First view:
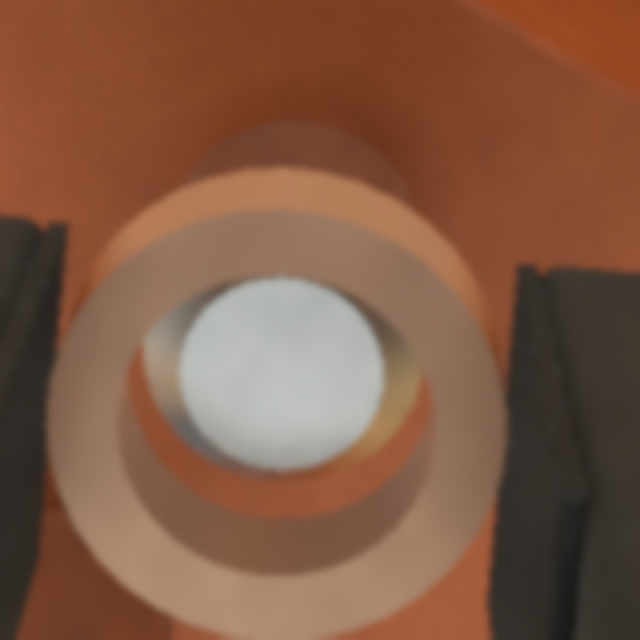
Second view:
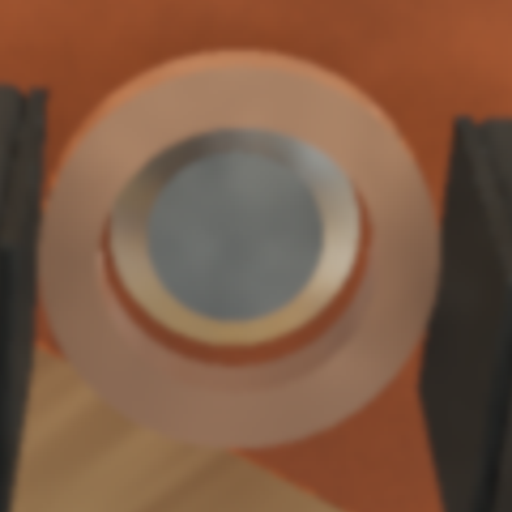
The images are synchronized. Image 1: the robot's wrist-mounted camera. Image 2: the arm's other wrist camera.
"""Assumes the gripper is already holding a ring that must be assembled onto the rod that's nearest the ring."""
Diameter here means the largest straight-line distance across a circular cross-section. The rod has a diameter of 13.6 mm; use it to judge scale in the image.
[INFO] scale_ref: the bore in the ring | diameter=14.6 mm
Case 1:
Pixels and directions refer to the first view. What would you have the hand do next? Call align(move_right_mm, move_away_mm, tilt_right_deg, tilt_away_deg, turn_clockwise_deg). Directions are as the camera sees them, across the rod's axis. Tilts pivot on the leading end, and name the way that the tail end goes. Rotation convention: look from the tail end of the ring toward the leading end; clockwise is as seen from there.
align(0.0, 0.1, 0, 0, 0)

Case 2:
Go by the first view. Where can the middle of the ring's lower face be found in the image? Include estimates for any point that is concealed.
(281, 375)

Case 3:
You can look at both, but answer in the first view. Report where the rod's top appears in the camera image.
(281, 374)

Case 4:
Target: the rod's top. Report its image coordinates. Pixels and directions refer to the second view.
(235, 238)

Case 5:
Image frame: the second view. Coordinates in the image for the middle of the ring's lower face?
(235, 240)

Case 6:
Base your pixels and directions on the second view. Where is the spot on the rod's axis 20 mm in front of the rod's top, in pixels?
(251, 368)

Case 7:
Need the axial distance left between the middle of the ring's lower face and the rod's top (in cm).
0.02

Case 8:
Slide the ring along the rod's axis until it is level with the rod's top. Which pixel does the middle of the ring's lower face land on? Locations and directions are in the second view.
(235, 239)

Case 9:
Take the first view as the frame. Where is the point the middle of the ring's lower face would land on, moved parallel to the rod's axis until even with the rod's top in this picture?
(281, 373)
